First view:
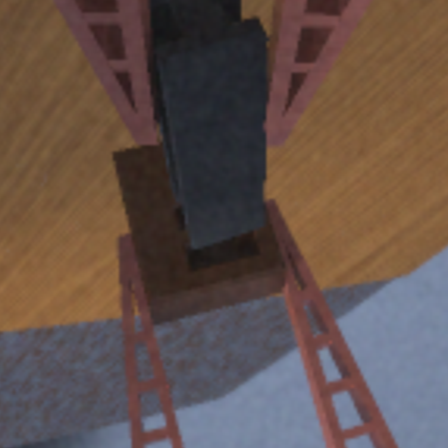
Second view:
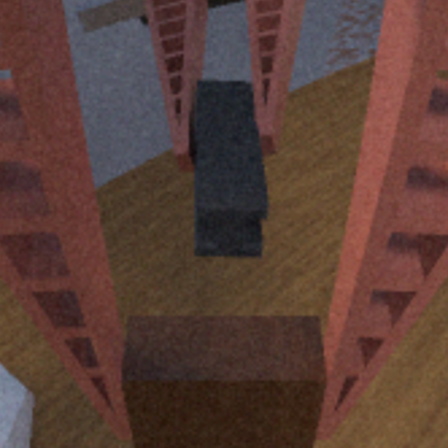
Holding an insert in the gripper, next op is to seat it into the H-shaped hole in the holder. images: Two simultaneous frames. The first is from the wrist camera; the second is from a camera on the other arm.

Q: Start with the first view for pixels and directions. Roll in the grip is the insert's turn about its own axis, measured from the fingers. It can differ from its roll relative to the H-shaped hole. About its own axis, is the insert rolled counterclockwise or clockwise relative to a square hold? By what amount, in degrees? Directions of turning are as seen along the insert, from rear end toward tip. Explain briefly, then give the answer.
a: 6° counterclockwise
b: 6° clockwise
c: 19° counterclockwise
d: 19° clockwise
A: Across its tip, its midline runs from (186, 218) to (247, 198)
Square in the fingers, that would run from (185, 209) to (249, 208)
So it's rolled about 19° counterclockwise
Answer: c

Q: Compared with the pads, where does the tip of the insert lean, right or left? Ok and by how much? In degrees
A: Right, 3°

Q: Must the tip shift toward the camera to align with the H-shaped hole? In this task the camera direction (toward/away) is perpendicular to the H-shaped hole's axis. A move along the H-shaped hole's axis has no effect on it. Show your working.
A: The first view: tip at (217, 208), H-shaped hole at (216, 229)
The second view: tip at (231, 233), H-shaped hole at (242, 361)
Let g be the gap along the axis, d the offset away from the first view's camera, and s the offset to the right in the first view
s ≈ 0.1 mm
In the first view it looks 4.2 mm out along the axis: 0.41 g + 0.91 d = 4.2
In the second view it looks 27.7 mm out along the axis: 0.77 g - 0.62 d + 0.14 s = 27.7
Solving: g = 29.1 mm, d = -8.5 mm
Answer: No

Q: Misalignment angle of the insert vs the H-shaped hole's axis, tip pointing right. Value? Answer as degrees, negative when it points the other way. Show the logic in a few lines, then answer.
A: Tip at (217, 208)
50 mm back along its center line: (203, 59)
If it were straight, that would be at (215, 61)
The difference has a component of 11.9 px left
At about 6.65 px/mm, that's 11.9 / 6.65 = 1.8 mm
Its rear end leans asin(1.8 / 50) = 2° that way, so its tip points right
Answer: 2

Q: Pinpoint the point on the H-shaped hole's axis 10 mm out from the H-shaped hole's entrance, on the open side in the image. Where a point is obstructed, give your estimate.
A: (216, 211)

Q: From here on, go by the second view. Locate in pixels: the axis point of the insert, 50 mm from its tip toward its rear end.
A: (223, 121)

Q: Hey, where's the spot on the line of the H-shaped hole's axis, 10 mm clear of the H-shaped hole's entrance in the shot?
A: (241, 324)

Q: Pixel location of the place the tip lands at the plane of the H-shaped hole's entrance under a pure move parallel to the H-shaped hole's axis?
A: (232, 333)

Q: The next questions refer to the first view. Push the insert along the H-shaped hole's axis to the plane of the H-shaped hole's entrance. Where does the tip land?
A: (217, 262)

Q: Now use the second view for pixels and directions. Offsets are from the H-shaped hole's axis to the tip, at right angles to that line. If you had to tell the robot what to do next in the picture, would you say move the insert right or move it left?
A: I'd say move it right.
